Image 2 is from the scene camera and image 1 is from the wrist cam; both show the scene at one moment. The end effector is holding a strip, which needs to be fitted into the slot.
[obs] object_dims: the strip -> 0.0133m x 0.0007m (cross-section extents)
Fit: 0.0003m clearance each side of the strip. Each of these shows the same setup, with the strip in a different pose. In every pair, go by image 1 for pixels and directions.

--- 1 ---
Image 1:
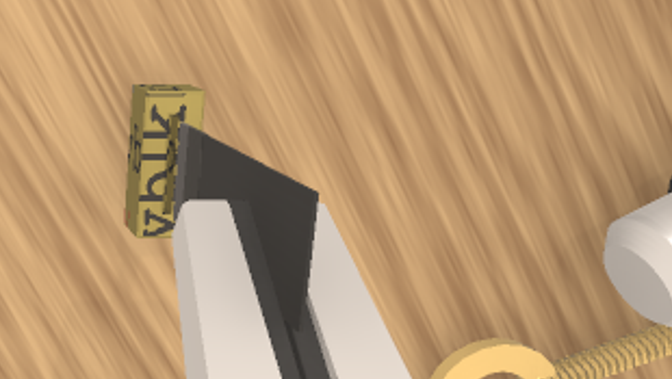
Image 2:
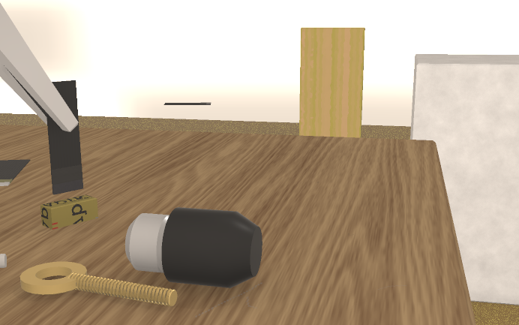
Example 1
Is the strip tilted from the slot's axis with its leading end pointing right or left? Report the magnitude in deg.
0°
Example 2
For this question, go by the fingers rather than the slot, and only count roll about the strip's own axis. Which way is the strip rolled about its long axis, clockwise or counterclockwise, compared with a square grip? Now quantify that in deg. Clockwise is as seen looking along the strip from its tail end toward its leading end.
0°

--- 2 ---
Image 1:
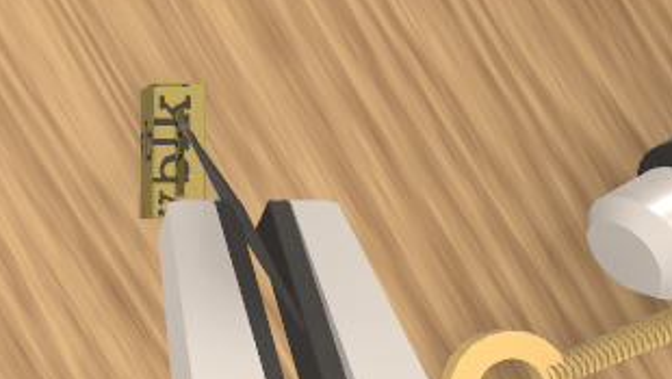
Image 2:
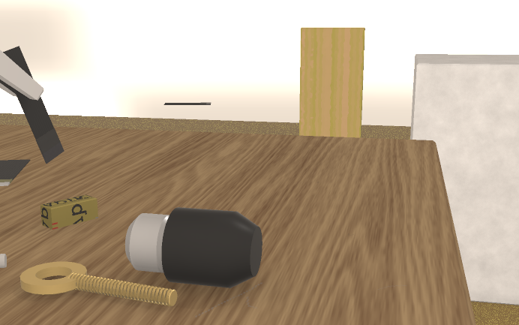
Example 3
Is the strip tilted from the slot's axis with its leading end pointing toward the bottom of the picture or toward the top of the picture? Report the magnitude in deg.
13° up
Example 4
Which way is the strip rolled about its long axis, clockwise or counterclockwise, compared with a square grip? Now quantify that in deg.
30° counterclockwise
